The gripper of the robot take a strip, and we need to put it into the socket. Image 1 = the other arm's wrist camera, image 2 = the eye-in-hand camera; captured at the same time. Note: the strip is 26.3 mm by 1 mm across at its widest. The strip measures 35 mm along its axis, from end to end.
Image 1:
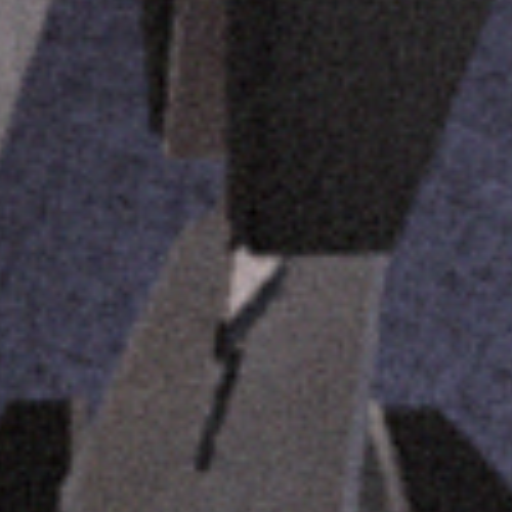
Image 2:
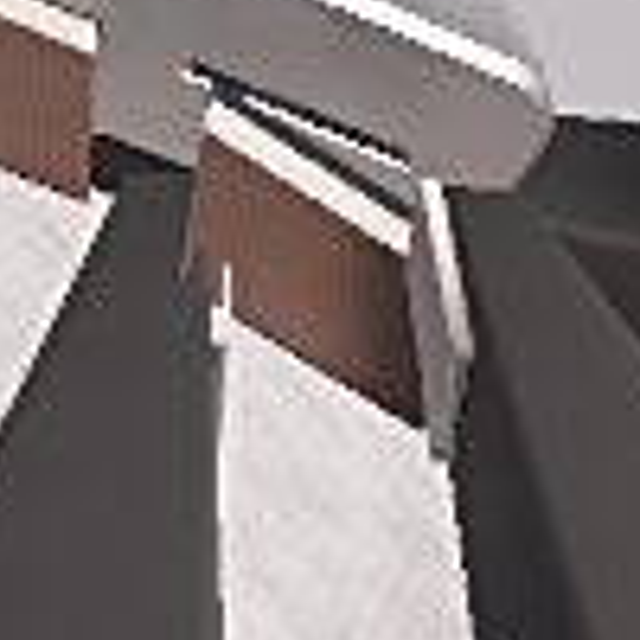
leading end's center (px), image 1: (250, 321)
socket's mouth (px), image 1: (219, 405)
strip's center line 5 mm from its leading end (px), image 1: (257, 272)
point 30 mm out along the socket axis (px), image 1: (252, 117)
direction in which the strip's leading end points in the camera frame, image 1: [-0.07, 0.92, 0.40]
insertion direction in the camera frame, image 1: [-0.04, 0.86, 0.51]
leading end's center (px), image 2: (317, 150)
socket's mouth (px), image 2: (300, 115)
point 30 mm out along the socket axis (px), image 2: (322, 286)
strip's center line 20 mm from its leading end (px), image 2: (308, 258)
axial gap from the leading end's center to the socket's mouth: 9.7 mm
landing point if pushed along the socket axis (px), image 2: (310, 99)
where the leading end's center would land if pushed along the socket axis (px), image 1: (240, 408)

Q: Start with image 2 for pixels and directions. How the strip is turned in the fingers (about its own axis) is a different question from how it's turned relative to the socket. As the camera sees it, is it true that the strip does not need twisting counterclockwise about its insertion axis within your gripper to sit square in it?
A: No

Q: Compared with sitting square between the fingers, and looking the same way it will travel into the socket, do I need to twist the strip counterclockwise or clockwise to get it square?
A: counterclockwise

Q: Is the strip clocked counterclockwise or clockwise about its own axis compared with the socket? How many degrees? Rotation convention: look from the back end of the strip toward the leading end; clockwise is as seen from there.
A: 7° clockwise

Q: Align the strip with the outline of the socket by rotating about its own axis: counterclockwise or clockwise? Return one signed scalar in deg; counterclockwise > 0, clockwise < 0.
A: 7

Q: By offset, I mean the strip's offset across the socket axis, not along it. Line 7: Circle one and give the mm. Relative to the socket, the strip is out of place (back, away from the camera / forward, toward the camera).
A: Forward, toward the camera, 1.8 mm

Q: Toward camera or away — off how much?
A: 1.8 mm toward the camera.

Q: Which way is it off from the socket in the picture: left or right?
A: Right

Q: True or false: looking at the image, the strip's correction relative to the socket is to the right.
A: False

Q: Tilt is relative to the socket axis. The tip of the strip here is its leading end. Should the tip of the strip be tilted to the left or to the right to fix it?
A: The tip should be tilted to the left.

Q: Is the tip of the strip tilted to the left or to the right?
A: The tip is tilted to the right.

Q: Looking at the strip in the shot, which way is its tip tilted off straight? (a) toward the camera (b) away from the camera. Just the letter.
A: b

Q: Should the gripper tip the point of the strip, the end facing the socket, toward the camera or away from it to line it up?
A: Toward the camera
